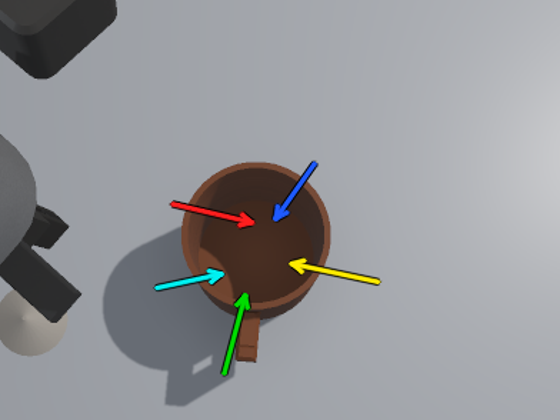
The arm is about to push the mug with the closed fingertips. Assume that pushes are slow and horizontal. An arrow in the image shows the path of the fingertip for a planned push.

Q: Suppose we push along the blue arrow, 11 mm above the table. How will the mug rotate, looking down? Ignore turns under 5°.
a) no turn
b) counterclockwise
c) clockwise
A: a
